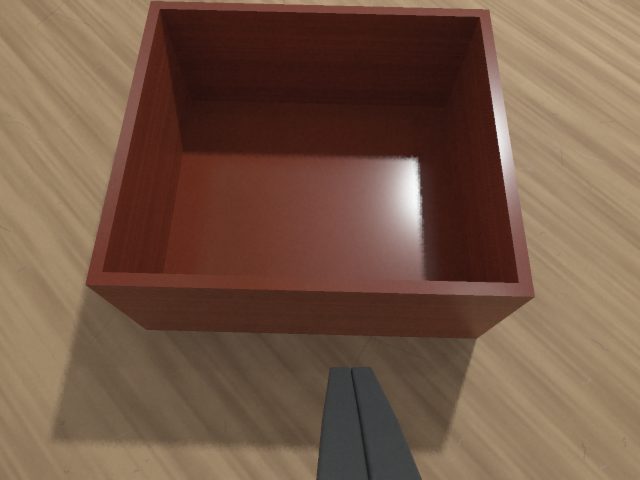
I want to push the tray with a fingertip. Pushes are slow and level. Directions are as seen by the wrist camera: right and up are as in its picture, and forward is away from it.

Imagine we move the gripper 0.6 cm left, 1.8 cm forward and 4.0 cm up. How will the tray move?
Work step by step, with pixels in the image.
The push goes from (349, 386) to (328, 245).
In the image, it goes mostly up.
The center of mass is at (315, 181). Projected to the push's height, it's at (315, 148).
The push's line passes through the center of mass.
Pushing up, through the center of mass, slides it with almost no turn.
Answer: It slides along with almost no turn.
